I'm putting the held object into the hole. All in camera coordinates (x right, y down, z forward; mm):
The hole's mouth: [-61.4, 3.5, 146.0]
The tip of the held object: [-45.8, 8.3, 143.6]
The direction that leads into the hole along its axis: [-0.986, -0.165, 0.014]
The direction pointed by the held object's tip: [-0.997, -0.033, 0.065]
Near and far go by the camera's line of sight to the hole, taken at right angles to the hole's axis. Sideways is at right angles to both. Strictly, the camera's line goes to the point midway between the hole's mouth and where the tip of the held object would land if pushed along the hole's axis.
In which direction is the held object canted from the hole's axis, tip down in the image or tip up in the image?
down

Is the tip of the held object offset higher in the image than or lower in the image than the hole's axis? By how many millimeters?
lower, 2.4 mm

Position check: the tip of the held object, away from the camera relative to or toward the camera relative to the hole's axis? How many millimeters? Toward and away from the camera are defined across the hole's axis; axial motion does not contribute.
toward, 2.0 mm

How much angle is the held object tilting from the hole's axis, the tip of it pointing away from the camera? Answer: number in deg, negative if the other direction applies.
+4
